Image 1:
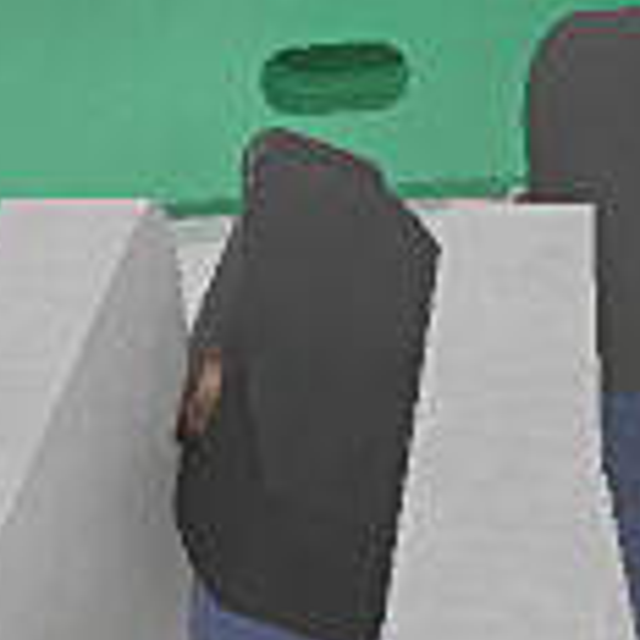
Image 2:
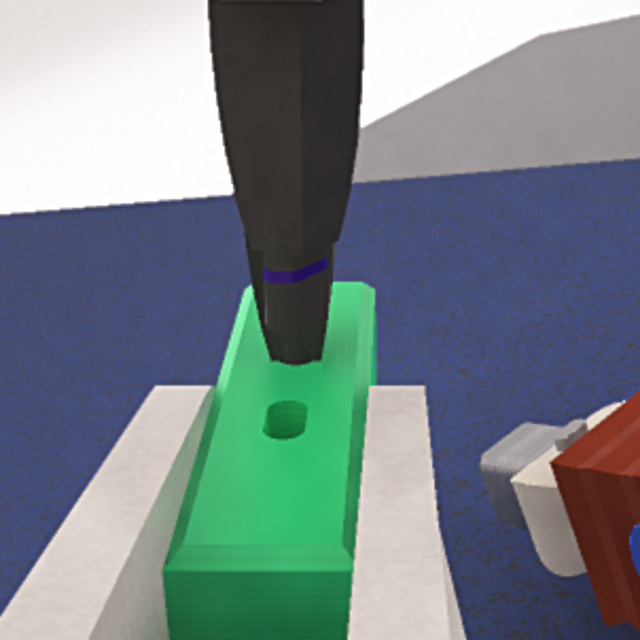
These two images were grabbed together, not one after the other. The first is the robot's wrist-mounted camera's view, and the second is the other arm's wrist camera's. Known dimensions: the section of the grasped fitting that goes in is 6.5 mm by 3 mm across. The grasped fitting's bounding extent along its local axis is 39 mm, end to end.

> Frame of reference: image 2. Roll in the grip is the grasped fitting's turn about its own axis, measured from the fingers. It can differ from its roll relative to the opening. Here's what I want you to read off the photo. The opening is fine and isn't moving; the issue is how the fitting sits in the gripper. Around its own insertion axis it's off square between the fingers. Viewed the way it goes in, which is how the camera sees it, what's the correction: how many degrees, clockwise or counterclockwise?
22.5 degrees counterclockwise
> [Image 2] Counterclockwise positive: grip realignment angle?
+22.5°
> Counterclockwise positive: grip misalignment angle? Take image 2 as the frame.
-22.5°
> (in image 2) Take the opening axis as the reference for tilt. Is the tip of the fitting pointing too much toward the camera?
Yes
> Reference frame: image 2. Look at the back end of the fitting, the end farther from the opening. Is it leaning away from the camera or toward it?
Away
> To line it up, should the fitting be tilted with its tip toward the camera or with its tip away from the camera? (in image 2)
Tilt it 4.8° with its tip away from the camera.
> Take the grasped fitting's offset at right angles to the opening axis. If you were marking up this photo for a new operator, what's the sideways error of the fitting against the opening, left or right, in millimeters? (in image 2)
Right, 1 mm
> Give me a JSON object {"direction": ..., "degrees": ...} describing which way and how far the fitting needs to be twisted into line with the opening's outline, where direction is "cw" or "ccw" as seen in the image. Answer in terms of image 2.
{"direction": "ccw", "degrees": 28.3}
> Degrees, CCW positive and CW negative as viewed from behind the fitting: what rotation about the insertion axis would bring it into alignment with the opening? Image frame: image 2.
28.3°
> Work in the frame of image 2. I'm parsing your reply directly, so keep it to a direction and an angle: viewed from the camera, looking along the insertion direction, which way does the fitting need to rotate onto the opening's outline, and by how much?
counterclockwise 28.3°
